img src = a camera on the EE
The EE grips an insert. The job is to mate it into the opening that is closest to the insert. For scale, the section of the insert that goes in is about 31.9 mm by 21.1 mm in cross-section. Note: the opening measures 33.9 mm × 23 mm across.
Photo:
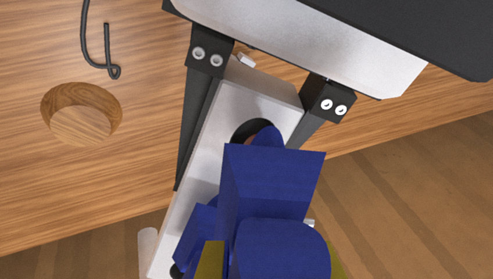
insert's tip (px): x=256, y=153
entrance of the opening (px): x=252, y=145
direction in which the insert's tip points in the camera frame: [-0.04, -0.56, 0.83]
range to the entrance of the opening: 14.9 cm
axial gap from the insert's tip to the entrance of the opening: 1.12 cm
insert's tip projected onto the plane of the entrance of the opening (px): x=255, y=140

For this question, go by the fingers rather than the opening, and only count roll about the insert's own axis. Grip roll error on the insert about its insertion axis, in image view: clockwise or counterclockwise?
clockwise

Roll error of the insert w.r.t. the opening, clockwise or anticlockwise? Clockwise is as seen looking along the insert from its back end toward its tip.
anticlockwise

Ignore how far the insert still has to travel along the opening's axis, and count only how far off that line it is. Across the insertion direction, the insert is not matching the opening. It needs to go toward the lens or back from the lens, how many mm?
Back from the lens, 3.0 mm.

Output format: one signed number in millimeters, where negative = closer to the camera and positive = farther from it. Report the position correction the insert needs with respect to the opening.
3.0

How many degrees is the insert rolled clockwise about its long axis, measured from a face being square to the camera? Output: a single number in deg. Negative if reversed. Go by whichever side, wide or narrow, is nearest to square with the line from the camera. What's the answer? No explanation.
14

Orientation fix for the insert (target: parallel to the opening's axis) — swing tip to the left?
no

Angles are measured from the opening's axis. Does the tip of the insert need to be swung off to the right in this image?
Yes.
